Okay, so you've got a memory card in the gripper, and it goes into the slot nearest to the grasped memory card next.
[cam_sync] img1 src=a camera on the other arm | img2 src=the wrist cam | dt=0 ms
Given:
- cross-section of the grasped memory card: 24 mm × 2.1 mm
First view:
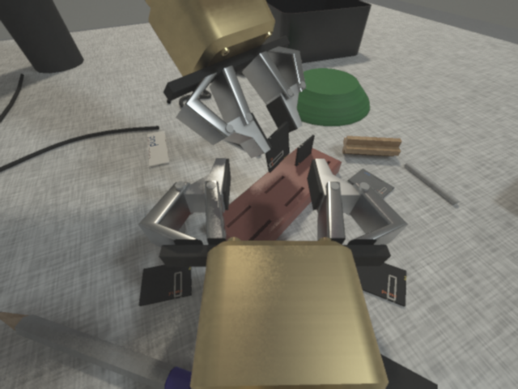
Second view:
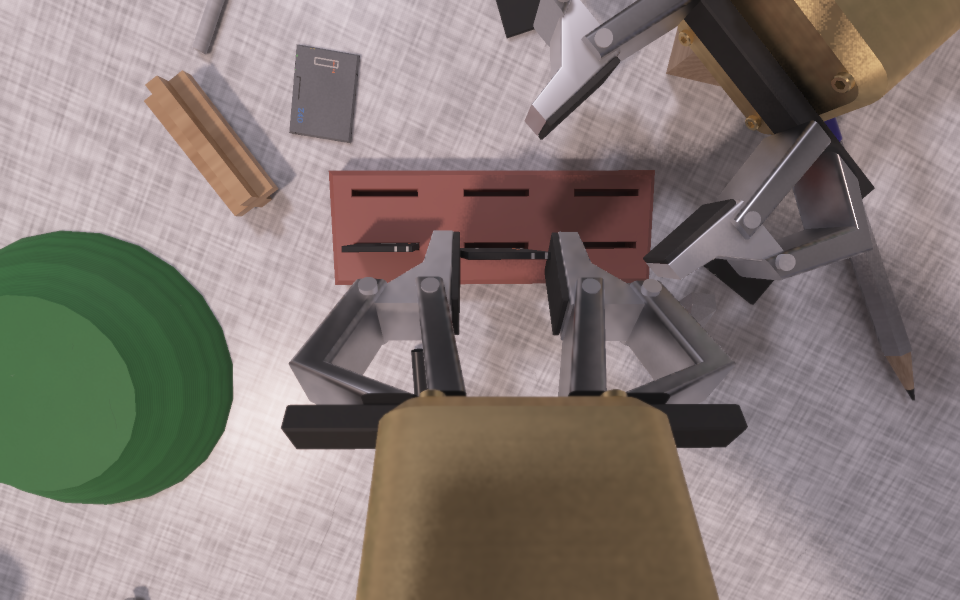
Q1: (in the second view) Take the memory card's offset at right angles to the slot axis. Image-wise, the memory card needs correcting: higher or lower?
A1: Higher
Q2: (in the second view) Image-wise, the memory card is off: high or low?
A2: Low
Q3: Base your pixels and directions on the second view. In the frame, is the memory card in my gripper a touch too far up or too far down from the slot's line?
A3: down
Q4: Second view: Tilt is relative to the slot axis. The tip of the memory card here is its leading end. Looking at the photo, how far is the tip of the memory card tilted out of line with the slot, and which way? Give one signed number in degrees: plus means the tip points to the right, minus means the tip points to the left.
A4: -12°
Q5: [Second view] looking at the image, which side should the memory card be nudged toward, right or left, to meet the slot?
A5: right
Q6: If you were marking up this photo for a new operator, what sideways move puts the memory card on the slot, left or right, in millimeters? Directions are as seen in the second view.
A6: Right, 5.6 mm
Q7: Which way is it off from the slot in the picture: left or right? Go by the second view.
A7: Left
